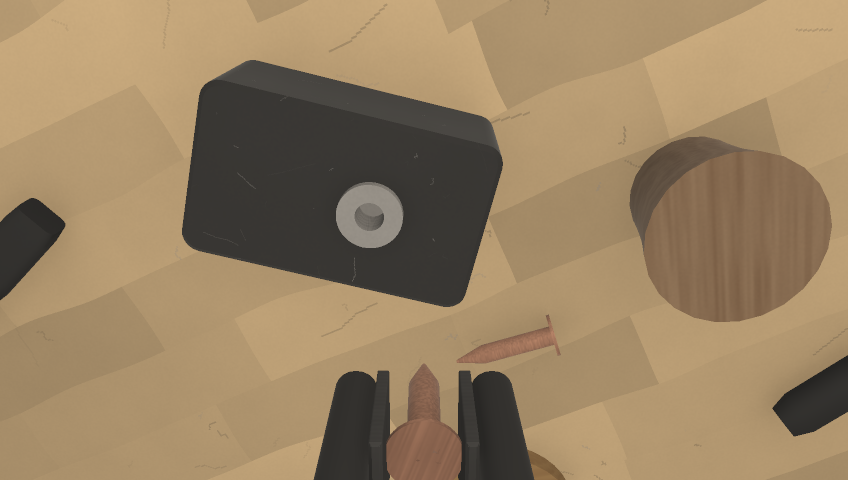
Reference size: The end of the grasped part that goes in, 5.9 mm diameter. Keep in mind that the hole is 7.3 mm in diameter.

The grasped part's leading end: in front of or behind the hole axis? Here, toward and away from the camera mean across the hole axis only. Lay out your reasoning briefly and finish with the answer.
Tip at (424, 365), hole at (369, 217)
Gap along the axis ≈ 39.9 mm
Pushed straight in, it lands at (427, 282)
Its miss has a component of 56.6 px away from the viewer
Scale that way ≈ 3.69 px/mm
Offset = 56.6 / 3.69 = 15.3 mm
Answer: behind

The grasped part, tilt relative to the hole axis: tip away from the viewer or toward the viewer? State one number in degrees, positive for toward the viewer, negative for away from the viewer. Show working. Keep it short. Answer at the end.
If it were straight, the grasped part would be seen about 31° from end-on
It's seen about 27° from end-on
Its tail end leans 31 - 27 = 4° toward the viewer, so its tip points away from the viewer
Answer: -4

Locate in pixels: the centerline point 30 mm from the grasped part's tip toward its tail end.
(424, 450)

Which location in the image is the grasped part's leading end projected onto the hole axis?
(350, 286)

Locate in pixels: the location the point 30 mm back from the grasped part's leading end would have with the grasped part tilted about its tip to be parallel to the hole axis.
(420, 461)
